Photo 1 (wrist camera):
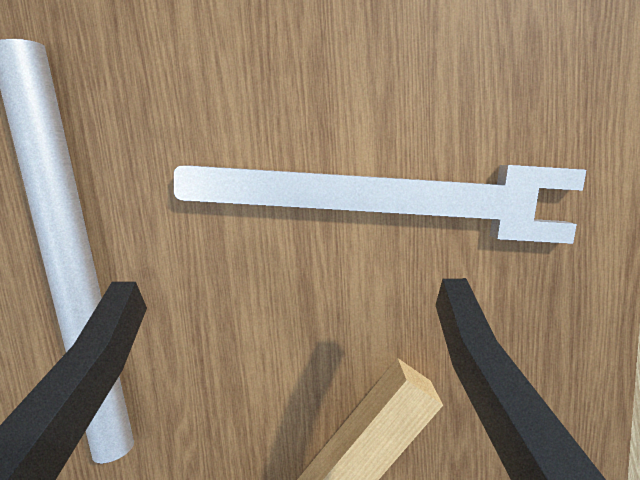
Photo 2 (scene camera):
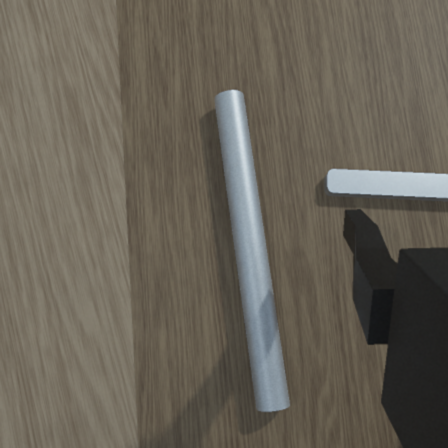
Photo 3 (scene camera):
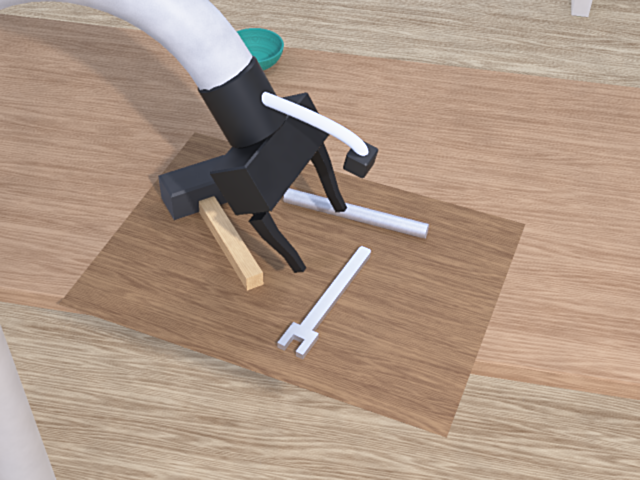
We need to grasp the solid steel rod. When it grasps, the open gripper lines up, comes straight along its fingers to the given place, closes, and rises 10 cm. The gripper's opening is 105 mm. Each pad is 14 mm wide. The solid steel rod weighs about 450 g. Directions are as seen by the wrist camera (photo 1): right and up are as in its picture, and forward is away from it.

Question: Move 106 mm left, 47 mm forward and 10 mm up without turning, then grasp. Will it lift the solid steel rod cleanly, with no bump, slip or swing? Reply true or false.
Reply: true

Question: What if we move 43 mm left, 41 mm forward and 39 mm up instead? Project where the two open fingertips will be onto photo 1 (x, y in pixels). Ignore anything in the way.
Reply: (84, 197) and (317, 195)

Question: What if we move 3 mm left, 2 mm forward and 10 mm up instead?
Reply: (136, 265) and (429, 262)

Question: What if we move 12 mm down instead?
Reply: (141, 329) and (438, 326)

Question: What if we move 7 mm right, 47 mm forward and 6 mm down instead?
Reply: (199, 295) and (424, 293)

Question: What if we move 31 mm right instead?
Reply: (229, 295) and (525, 292)
